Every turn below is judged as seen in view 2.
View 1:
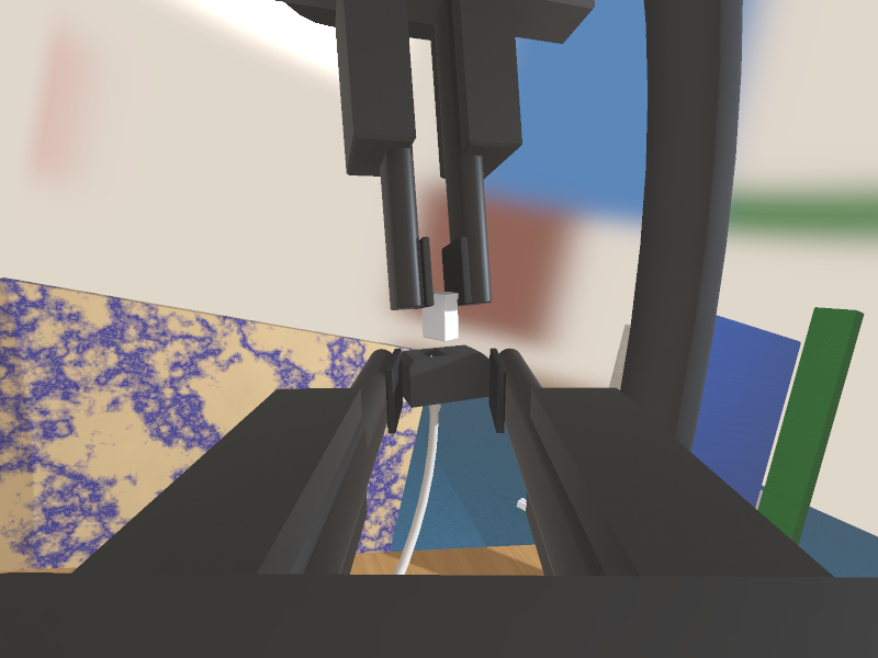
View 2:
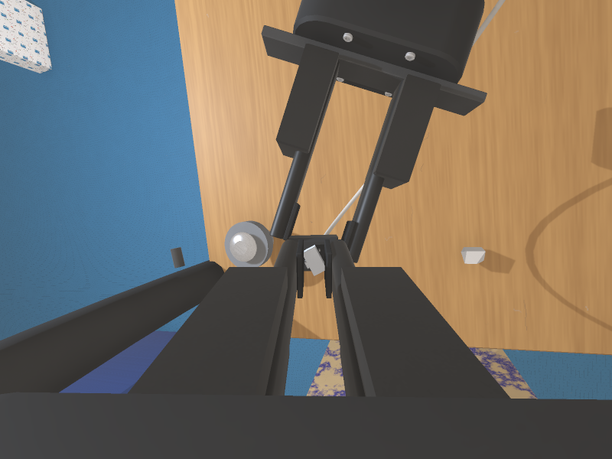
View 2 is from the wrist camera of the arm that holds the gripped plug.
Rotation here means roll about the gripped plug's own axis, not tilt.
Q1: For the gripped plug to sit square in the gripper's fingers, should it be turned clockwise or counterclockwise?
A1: Clockwise
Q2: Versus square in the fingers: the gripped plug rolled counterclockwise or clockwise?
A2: Counterclockwise
